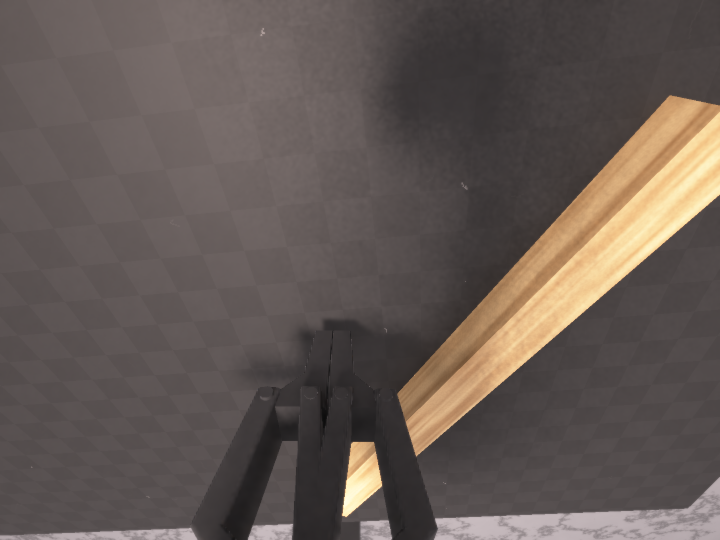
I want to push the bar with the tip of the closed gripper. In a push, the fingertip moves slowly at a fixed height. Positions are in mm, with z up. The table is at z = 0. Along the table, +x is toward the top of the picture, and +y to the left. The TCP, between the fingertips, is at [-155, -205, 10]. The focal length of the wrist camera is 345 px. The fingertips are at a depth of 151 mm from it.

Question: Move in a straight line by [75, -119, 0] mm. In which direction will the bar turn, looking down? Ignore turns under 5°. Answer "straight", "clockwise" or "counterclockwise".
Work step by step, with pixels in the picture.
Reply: The push goes from [333, 348] to [702, 183].
In the picture, it goes mostly right.
The center of mass is at [446, 386].
The push's line passes above the center of mass.
Pushing right, above the center of mass, turns it clockwise.
Answer: clockwise
